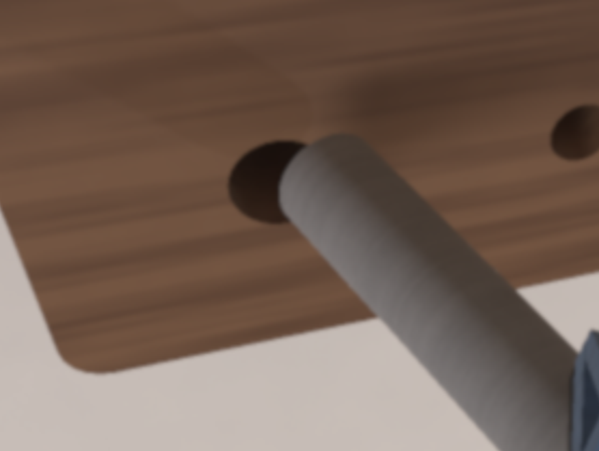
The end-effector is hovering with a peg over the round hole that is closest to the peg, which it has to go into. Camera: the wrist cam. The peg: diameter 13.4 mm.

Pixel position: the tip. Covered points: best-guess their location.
(328, 180)

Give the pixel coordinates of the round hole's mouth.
(281, 183)

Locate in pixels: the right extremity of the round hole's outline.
(331, 168)

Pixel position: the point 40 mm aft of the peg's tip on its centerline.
(523, 385)

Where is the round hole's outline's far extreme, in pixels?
(295, 221)

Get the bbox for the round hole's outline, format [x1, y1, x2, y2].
[227, 140, 333, 224]

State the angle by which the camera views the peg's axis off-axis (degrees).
47°

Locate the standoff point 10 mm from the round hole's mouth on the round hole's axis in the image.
(297, 232)

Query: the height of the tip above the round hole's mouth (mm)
9.2 mm

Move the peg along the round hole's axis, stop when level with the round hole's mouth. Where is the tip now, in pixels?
(312, 136)

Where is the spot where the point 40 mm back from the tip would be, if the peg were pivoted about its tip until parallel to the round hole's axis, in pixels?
(416, 421)

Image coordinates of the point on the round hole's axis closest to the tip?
(295, 228)

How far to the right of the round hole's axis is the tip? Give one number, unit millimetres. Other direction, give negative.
5.7

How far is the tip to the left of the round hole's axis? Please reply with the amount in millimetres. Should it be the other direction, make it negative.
-5.7

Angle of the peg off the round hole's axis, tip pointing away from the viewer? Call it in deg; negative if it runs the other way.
-4

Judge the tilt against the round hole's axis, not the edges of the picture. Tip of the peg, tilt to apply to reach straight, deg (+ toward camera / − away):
-4°

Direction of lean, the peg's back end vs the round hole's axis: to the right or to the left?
Right

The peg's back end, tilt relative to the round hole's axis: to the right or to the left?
Right

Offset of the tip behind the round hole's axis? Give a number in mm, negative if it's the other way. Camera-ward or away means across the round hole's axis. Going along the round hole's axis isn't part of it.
-5.8

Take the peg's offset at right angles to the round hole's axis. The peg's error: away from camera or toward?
Toward the camera.
